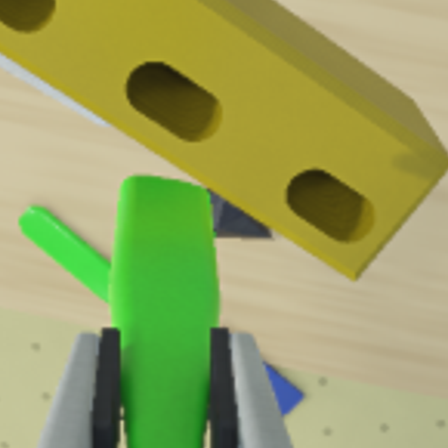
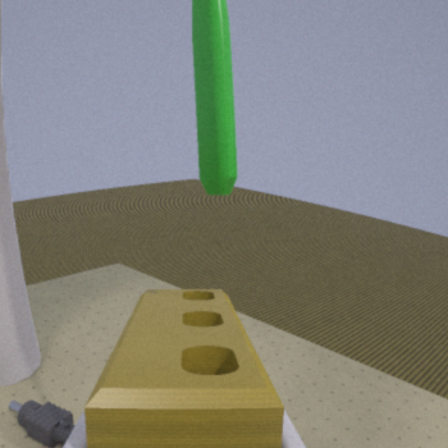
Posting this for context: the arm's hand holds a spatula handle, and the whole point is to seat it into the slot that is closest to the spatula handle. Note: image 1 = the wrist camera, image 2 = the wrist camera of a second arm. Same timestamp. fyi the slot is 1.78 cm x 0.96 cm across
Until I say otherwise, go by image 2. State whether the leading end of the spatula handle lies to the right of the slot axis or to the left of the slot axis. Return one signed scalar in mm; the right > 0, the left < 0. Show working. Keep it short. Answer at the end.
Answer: Leading end at [218, 194], slot at [202, 318]
Gap along the axis ≈ 29.2 mm
Pushed straight in, it lands at [217, 318]
Its miss has a component of 15.3 px to the right
Scale that way ≈ 4.2 px/mm
Offset = 15.3 / 4.2 = 3.6 mm
Answer: 3.6

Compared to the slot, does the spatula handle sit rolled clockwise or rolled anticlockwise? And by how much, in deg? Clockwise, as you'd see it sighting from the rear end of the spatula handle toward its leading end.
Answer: 25° anticlockwise

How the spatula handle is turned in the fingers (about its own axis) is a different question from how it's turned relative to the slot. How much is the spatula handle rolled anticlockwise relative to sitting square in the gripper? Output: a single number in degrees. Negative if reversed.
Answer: -10

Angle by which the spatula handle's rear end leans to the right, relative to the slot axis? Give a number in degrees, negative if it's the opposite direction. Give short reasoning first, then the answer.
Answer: Leading end at [218, 194]
30 mm back along its center line: [212, 67]
If it were straight, that would be at [218, 69]
The difference has a component of 5.9 px to the left
At about 4.32 px/mm, that's 5.9 / 4.32 = 1.4 mm
Its rear end leans asin(1.4 / 30) = 3° that way, so its leading end points to the right
Answer: -3

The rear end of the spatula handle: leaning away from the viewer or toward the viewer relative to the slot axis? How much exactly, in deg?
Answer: 4° toward

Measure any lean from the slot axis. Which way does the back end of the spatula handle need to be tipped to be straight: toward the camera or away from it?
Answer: The back end needs to be tipped away from the camera.
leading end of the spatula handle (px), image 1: [164, 187]
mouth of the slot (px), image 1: [174, 102]
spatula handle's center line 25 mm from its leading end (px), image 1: [164, 250]
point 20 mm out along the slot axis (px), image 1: [178, 145]
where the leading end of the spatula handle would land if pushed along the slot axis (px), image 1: [160, 118]
